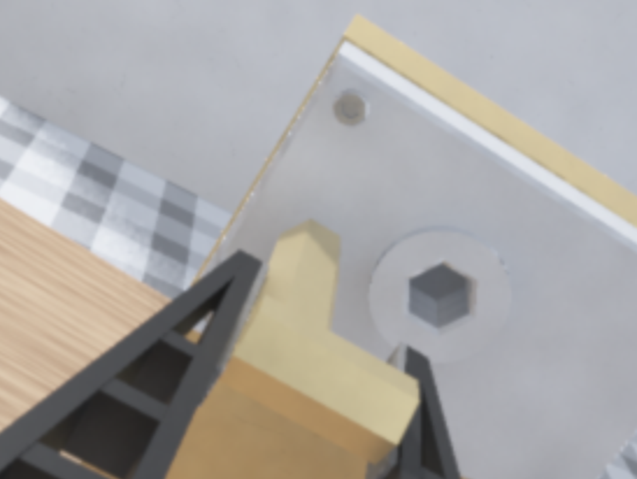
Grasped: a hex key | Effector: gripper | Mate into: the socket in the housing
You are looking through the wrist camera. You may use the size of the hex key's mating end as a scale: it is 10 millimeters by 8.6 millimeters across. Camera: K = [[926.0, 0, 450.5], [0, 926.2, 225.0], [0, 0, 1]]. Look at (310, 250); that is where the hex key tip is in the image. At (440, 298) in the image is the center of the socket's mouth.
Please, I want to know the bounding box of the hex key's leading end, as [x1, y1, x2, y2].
[284, 223, 336, 276]

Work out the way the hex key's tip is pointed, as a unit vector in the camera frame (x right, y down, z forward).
[-0.07, -0.26, 0.96]

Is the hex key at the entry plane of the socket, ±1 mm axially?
Yes

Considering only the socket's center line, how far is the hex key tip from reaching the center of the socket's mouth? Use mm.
0.4 mm

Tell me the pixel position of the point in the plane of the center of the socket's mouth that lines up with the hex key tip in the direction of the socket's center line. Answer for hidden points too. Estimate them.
(310, 249)

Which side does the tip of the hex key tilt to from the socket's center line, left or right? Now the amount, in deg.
Left, 1.7°

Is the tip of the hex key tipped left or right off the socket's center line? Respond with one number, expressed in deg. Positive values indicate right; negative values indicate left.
-1.7

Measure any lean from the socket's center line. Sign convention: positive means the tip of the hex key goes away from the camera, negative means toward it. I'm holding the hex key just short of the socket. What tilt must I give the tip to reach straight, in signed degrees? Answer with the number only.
-3.5

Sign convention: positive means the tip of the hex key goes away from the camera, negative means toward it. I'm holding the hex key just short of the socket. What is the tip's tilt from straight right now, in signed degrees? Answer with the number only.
3.5

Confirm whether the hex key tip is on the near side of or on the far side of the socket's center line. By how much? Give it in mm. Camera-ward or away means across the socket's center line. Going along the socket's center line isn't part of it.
Near side, 5.7 mm
